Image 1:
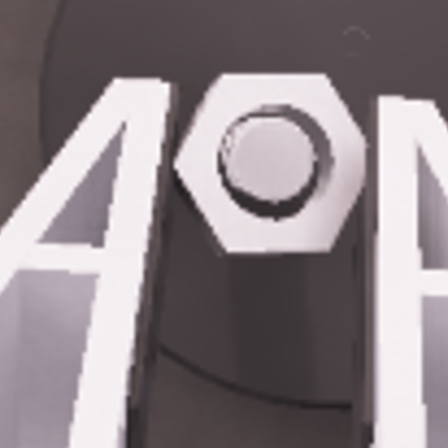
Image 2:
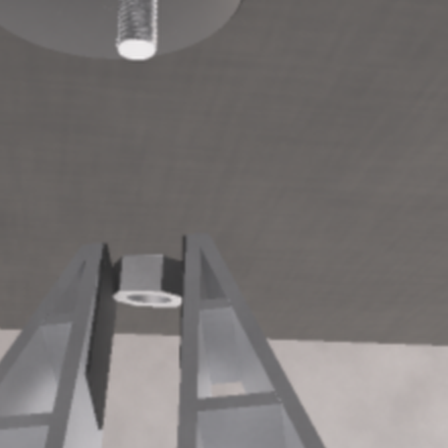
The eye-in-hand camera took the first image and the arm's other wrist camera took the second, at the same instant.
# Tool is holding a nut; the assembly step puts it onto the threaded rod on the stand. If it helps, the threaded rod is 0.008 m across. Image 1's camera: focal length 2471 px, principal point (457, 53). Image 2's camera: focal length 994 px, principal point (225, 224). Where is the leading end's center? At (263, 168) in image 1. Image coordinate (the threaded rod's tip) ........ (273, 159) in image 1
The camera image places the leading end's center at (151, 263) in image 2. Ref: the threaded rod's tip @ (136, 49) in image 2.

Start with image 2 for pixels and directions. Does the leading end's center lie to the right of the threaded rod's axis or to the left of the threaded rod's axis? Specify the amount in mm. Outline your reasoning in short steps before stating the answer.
Leading end at (151, 263), threaded rod at (136, 49)
Gap along the axis ≈ 46.1 mm
Pushed straight on, it lands at (155, 48)
Its miss has a component of 19.1 px right
Scale that way ≈ 4.95 px/mm
Offset = 19.1 / 4.95 = 3.9 mm
=> Right, 3.9 mm
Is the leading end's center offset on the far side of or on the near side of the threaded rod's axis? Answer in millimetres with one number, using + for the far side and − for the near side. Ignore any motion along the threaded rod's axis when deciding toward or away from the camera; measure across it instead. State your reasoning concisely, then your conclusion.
Leading end at (151, 263), threaded rod at (136, 49)
Gap along the axis ≈ 46.1 mm
Pushed straight on, it lands at (155, 48)
Its miss has a component of 1.8 px to the near side
Scale that way ≈ 2.63 px/mm
Offset = 1.8 / 2.63 = 0.7 mm
=> -0.7
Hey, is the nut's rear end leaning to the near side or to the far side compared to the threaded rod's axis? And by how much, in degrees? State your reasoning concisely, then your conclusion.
If it were straight, the nut would be seen about 70° from end-on
It's seen about 77° from end-on
Its rear end leans 77 - 70 = 7° to the far side, so its leading end points to the near side
=> Far side, 7 degrees
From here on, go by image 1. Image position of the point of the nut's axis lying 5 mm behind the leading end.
(272, 163)
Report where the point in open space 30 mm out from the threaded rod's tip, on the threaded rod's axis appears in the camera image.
(298, 166)
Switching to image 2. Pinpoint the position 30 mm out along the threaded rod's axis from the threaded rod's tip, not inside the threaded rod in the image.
(132, 184)
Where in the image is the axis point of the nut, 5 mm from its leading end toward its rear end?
(149, 289)
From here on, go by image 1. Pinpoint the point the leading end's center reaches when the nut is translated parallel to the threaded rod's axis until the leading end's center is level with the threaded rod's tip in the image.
(231, 157)
